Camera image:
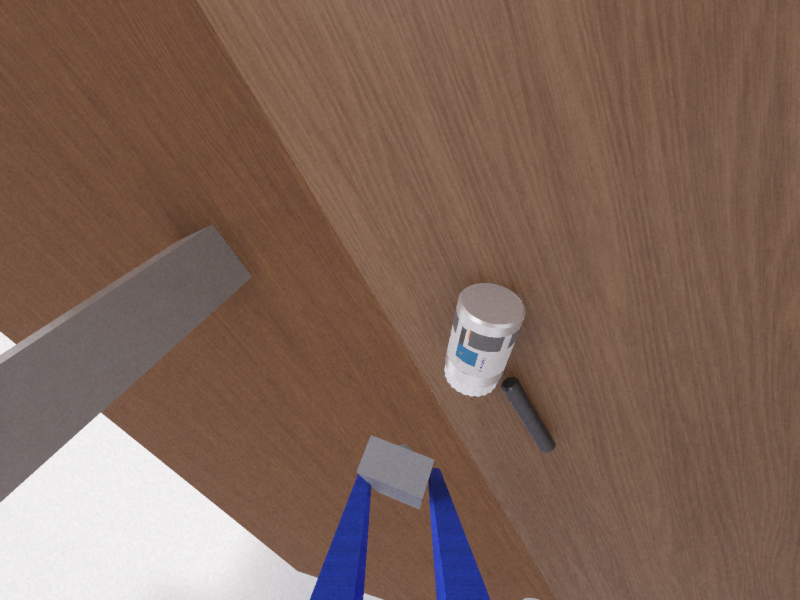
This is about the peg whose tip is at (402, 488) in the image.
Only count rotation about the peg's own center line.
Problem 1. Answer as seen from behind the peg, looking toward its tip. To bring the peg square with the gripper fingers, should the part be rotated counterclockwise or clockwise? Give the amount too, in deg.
counterclockwise, 21°

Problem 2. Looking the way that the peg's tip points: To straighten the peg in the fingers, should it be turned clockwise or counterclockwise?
counterclockwise

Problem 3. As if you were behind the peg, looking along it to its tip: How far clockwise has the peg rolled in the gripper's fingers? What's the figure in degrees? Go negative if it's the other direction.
+21

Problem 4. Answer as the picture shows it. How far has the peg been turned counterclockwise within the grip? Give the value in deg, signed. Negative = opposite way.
-21
